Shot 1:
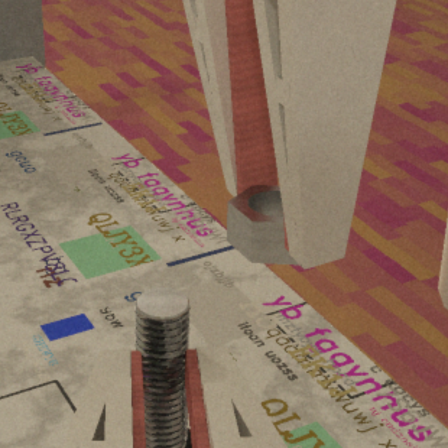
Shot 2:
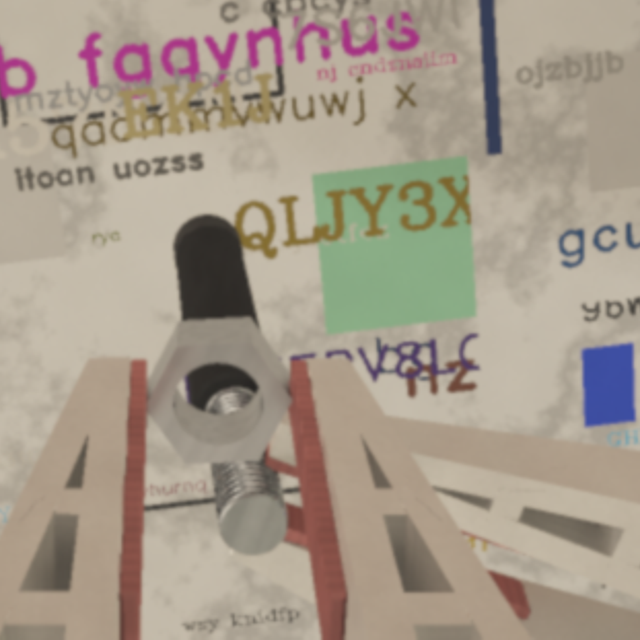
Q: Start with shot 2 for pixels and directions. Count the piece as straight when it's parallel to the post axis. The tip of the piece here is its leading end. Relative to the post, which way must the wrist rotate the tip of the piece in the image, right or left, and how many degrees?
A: Left, 4 degrees
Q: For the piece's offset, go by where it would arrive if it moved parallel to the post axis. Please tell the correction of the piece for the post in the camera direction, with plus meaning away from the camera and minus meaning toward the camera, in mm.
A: +20.1 mm
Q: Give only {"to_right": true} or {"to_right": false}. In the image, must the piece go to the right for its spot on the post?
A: {"to_right": true}
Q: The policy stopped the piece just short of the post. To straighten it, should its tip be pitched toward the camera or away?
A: Its tip should be pitched toward the camera.
